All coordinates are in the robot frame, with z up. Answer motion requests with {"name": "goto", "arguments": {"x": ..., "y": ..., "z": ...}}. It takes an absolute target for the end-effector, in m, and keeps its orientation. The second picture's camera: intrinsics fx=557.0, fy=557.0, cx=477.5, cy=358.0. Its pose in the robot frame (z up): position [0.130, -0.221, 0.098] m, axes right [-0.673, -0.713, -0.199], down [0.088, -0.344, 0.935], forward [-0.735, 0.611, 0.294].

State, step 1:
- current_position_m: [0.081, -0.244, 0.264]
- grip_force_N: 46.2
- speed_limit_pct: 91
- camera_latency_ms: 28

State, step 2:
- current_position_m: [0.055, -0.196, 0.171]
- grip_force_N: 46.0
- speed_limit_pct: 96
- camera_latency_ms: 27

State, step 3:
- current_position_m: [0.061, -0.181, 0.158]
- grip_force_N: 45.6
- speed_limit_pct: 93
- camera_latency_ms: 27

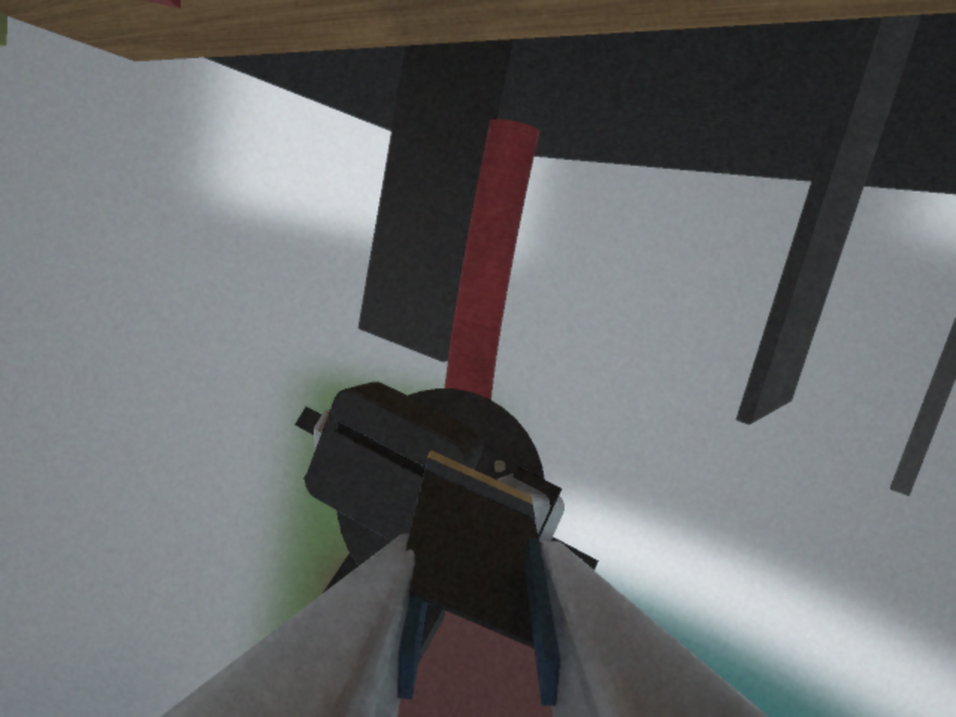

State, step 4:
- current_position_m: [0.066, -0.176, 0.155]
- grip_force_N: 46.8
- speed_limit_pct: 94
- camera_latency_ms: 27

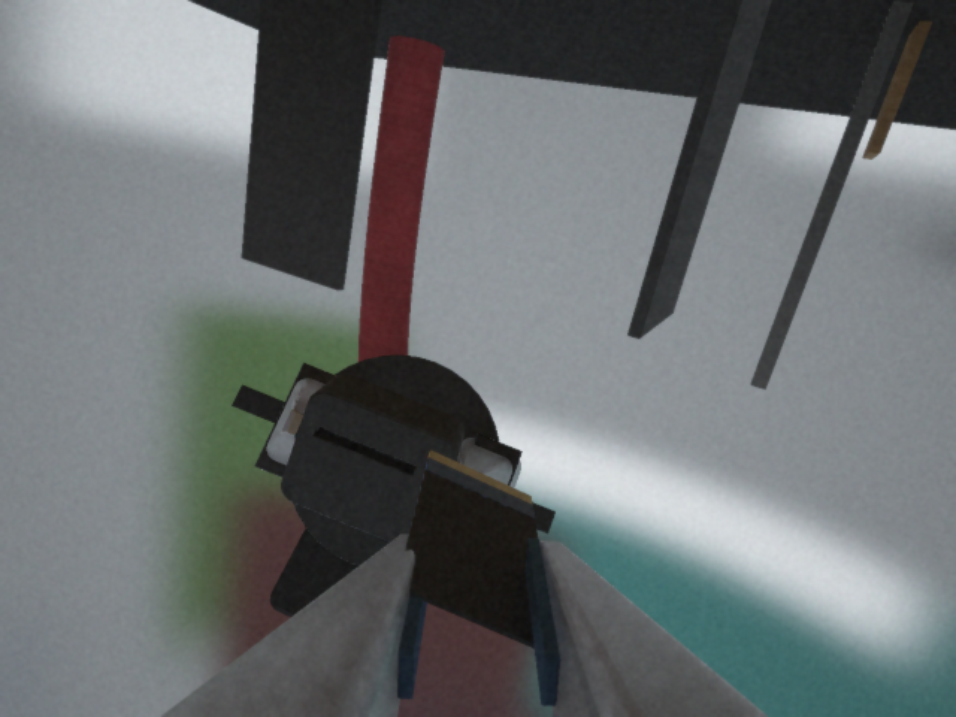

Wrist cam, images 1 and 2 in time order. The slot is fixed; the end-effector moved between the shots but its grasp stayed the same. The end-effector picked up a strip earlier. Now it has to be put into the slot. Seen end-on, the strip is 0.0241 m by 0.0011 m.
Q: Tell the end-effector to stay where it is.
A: {"name": "goto", "arguments": {"x": 0.066, "y": -0.176, "z": 0.155}}

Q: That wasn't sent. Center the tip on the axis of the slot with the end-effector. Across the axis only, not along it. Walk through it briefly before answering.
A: Now at [0.066, -0.176, 0.155]
Move by [0.017, 0.022, 0.005]
x: 0.066 + 0.017 = 0.083
y: -0.176 + 0.022 = -0.154
z: 0.155 + 0.005 = 0.160
Answer: {"name": "goto", "arguments": {"x": 0.083, "y": -0.154, "z": 0.160}}
